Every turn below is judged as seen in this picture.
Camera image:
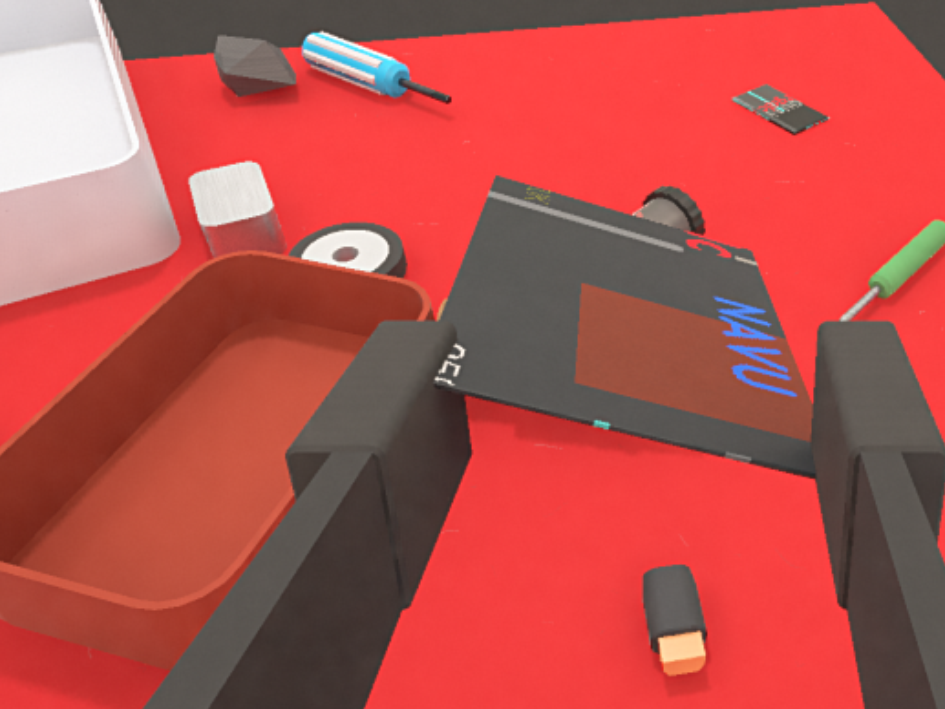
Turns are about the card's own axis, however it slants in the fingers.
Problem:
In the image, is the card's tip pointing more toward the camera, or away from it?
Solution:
Away

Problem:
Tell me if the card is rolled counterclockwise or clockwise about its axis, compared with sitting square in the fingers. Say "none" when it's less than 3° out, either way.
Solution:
Clockwise

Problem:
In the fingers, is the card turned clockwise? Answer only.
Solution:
Yes
